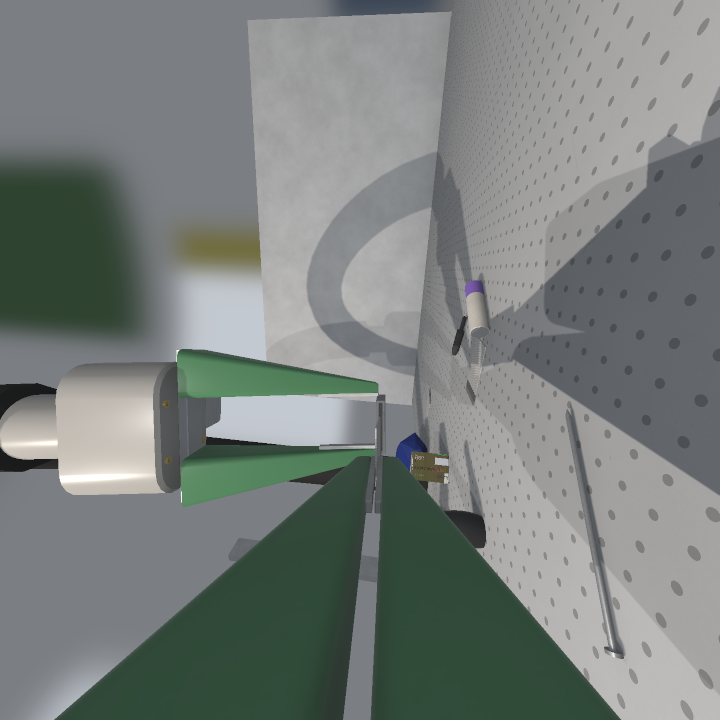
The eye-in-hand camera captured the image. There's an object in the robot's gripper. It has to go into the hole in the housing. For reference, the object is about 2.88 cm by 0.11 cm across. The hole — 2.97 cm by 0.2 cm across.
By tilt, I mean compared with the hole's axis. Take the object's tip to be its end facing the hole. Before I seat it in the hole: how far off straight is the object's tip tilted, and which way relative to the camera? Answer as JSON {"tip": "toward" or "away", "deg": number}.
{"tip": "away", "deg": 6.3}
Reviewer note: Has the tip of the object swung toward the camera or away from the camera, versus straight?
The tip has swung 6.3° away from the camera.
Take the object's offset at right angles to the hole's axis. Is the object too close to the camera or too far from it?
Too far
